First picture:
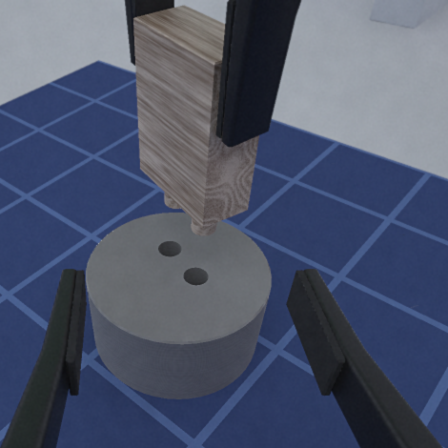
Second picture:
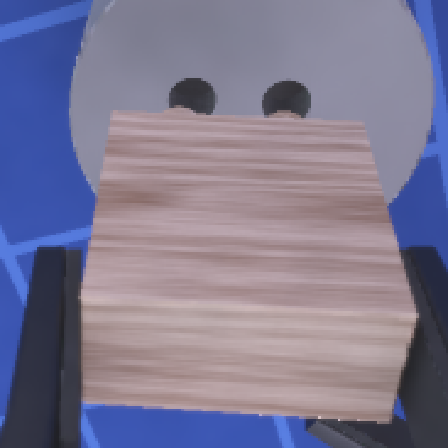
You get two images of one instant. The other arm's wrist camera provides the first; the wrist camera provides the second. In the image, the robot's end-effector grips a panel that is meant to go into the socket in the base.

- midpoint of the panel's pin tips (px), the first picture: (189, 215)
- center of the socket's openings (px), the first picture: (182, 262)
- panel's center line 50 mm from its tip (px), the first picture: (195, 76)
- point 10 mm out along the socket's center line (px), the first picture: (183, 242)
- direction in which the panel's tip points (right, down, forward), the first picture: [0.07, 0.68, 0.73]
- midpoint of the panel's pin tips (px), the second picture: (230, 130)
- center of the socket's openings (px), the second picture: (239, 101)
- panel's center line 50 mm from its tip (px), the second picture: (237, 303)
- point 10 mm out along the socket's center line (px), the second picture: (241, 124)
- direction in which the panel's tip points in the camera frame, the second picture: [0.09, -0.59, 0.81]
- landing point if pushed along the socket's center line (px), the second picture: (228, 84)
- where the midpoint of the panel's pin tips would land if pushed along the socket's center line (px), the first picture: (186, 255)

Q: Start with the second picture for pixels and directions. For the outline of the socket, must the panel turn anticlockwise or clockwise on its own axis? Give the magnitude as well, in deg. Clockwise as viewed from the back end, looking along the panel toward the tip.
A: anticlockwise, 1°

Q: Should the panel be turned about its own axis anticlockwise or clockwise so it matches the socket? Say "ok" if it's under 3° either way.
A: ok

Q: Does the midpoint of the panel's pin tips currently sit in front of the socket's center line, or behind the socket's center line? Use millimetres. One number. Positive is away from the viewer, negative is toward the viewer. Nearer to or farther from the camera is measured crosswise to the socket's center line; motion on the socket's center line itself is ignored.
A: -4

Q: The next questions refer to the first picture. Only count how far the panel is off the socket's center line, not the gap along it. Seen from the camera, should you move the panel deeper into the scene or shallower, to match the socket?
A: Shallower
